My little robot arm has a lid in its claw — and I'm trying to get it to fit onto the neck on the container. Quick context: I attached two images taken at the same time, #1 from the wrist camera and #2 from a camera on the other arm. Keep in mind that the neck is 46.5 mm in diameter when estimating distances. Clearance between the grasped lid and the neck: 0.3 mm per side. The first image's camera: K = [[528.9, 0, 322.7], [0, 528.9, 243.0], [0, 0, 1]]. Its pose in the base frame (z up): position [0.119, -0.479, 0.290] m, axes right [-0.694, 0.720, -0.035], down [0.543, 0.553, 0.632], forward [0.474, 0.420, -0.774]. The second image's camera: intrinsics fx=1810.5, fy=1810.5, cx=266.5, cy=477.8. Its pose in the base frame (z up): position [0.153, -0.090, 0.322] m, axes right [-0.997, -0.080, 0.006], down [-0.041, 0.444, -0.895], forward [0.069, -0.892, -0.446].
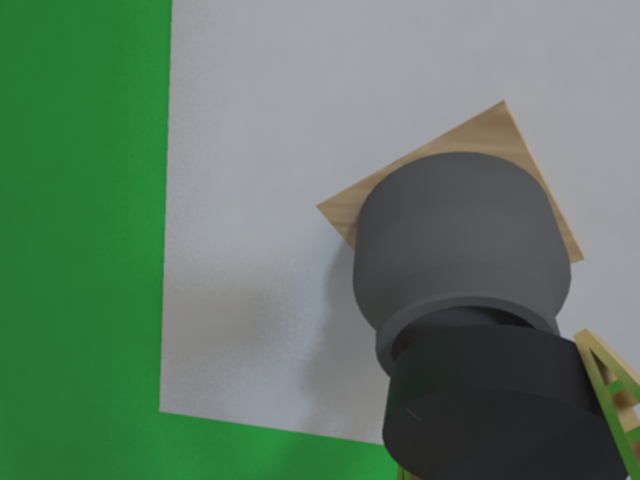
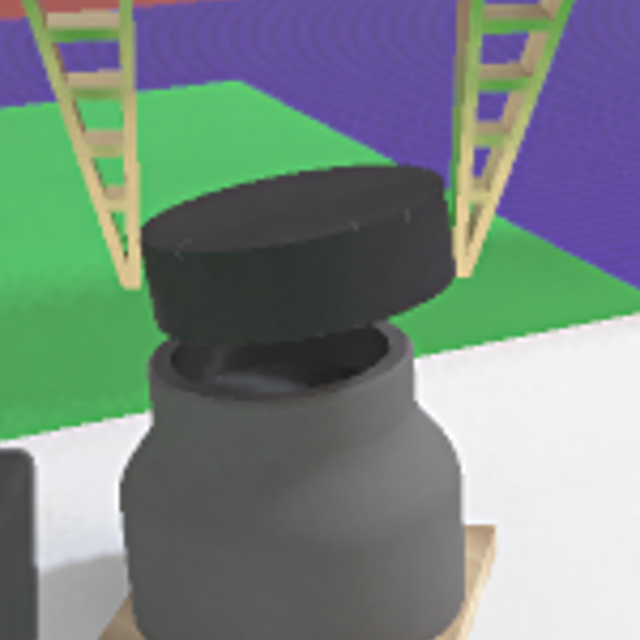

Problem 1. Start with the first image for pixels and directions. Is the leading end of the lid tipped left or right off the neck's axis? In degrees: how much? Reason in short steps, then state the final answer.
Leading end at (498, 392)
10 mm back along its center line: (498, 430)
If it were straight, that would be at (504, 430)
The difference has a component of 5.7 px left
At about 4.64 px/mm, that's 5.7 / 4.64 = 1.2 mm
Its back end leans asin(1.2 / 10) = 7° that way, so its leading end points right
Final answer: right, 7°
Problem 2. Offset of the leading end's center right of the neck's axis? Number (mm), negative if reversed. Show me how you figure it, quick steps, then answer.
Leading end at (498, 392), neck at (465, 355)
Gap along the axis ≈ 11.2 mm
Pushed straight on, it lands at (492, 353)
Its miss has a component of 26.4 px right
Scale that way ≈ 4.05 px/mm
Offset = 26.4 / 4.05 = 6.5 mm
Final answer: 6.5
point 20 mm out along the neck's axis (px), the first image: (474, 426)
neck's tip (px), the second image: (279, 350)
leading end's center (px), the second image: (305, 295)
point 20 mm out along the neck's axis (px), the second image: (271, 240)
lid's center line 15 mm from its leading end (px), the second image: (290, 208)
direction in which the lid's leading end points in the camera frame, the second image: [0.18, 0.92, 0.36]
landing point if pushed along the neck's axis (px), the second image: (309, 356)
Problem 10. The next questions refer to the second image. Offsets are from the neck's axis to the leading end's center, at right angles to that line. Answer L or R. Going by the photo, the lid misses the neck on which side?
R
